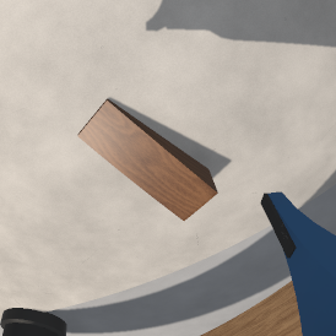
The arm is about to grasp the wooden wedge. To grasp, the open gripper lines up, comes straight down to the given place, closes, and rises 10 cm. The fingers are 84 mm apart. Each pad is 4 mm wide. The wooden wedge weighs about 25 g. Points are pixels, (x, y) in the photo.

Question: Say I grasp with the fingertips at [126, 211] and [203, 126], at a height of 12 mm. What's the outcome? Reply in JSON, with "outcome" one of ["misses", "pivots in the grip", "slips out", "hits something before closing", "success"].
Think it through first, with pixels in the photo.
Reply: Way in: clear.
The fingers overlap it by 7 mm from their tips.
Width at the pads: 31 mm
Once gripped, the pads press on it about 5° from head-on.
Weight: about 25 g
Center of mass: [161, 169], 1 mm horizontally from the middle of where it's gripped
The pads can hold that.
Answer: {"outcome": "success"}
